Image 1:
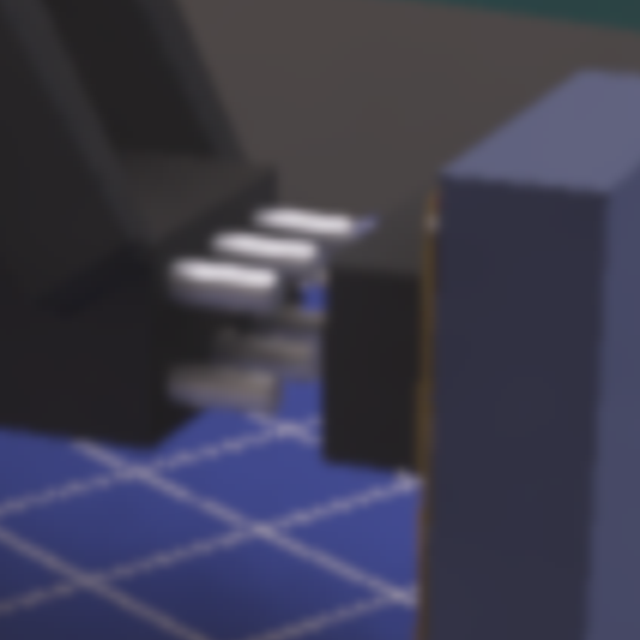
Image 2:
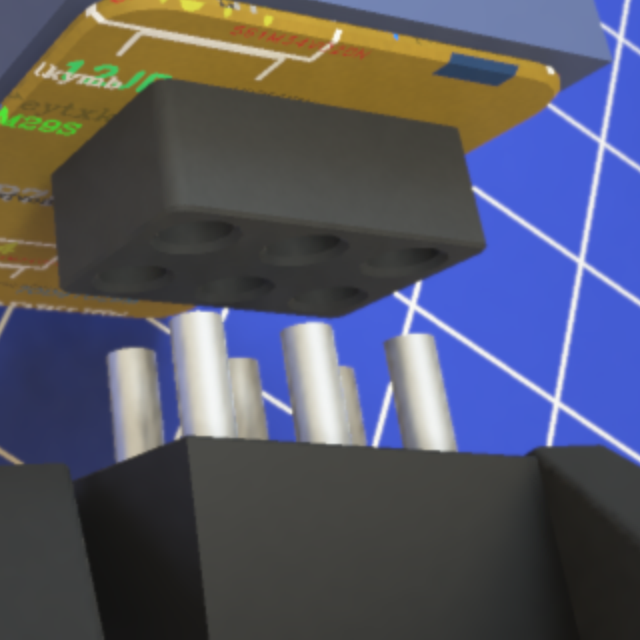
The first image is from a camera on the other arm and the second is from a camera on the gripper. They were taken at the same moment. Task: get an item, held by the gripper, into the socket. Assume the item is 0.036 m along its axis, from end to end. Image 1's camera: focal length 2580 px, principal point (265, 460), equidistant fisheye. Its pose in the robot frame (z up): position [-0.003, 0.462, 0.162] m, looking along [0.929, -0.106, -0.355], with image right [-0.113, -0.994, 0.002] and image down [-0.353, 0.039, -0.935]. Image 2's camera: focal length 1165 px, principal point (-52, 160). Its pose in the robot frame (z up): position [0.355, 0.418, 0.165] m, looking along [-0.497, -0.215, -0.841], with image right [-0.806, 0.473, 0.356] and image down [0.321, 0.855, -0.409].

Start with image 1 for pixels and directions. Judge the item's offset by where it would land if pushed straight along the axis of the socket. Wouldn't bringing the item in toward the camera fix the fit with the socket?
Yes
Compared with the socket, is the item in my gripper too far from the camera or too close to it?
It's too far from the camera.
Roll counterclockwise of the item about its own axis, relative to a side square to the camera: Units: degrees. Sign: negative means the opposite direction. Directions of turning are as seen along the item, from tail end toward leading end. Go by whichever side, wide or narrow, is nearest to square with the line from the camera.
-19
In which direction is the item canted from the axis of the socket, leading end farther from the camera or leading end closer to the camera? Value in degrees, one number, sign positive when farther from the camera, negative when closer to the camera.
0
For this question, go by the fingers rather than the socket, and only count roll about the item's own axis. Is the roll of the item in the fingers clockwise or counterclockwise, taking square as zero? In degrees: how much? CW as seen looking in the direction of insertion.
clockwise, 23 degrees
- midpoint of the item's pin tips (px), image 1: (314, 315)
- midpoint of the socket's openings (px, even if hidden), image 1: (376, 318)
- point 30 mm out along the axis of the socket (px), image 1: (136, 290)
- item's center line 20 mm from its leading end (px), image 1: (157, 296)
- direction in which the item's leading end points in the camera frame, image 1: [0.92, 0.14, -0.36]
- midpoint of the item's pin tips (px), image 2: (268, 347)
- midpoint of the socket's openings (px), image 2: (267, 271)
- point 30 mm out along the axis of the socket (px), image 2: (316, 587)
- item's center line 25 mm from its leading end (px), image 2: (308, 620)
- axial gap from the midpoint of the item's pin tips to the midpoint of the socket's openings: 7.8 mm
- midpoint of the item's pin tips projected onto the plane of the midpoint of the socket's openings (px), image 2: (257, 273)
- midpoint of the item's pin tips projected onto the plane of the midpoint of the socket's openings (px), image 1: (378, 323)
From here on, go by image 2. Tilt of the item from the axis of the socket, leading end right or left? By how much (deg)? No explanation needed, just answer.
0 degrees
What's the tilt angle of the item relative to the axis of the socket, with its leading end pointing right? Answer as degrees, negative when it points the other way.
0
